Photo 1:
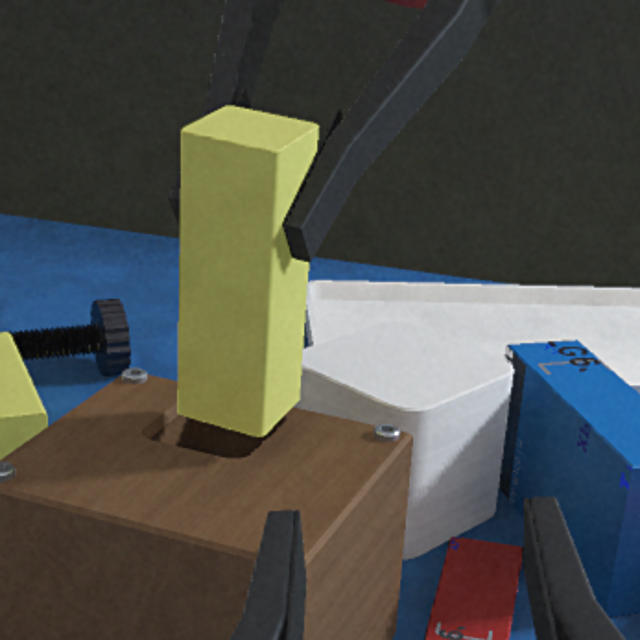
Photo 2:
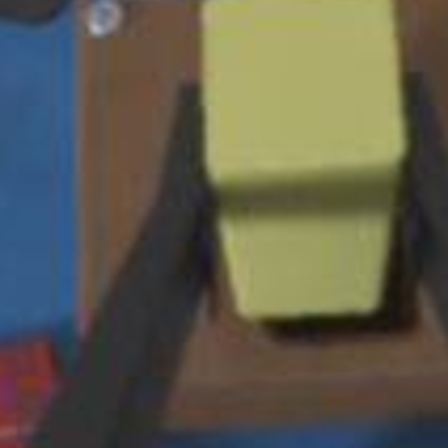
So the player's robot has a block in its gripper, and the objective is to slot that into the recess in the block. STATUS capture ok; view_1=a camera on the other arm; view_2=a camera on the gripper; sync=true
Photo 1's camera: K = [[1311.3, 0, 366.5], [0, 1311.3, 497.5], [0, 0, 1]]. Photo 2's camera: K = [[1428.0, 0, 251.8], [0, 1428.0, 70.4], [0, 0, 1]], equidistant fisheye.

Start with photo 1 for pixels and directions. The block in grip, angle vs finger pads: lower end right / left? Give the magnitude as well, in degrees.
0°
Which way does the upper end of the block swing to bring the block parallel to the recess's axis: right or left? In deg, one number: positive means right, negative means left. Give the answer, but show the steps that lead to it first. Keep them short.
Lower end at (239, 406)
50 mm back along its center line: (247, 213)
If it were straight, that would be at (242, 208)
The difference has a component of 4.7 px right
At about 4.42 px/mm, that's 4.7 / 4.42 = 1.1 mm
Its upper end leans asin(1.1 / 50) = 1° that way, so its lower end points left
So: -1
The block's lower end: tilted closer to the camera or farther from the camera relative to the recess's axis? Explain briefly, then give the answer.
If it were straight, the block would be seen about 65° from end-on
It's seen about 61° from end-on
Its upper end leans 65 - 61 = 4° closer to the camera, so its lower end points farther from the camera
So: Farther
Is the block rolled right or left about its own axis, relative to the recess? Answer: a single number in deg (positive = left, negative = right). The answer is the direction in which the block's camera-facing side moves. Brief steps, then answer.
Across its lower end, its midline runs from (196, 394) to (282, 418)
Matched to the recess, that would run from (196, 394) to (282, 418)
So it's rolled about 0°
So: 0
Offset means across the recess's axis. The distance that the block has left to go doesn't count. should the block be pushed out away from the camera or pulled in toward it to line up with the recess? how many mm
pushed out away from the camera, 4.0 mm
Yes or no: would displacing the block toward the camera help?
No
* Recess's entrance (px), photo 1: (215, 425)
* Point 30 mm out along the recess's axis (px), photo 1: (216, 313)
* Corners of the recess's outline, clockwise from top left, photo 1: (145, 434), (193, 396), (282, 416), (239, 456)
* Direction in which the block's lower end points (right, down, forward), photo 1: [-0.09, 0.84, 0.54]
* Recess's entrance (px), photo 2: (346, 260)
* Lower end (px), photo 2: (306, 245)
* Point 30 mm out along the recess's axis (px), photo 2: (359, 212)
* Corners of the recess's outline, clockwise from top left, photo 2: (267, 192), (414, 185), (425, 329), (275, 336)
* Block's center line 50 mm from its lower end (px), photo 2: (303, 135)
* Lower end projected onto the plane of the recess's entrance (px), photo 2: (304, 256)
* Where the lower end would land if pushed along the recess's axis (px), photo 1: (238, 432)
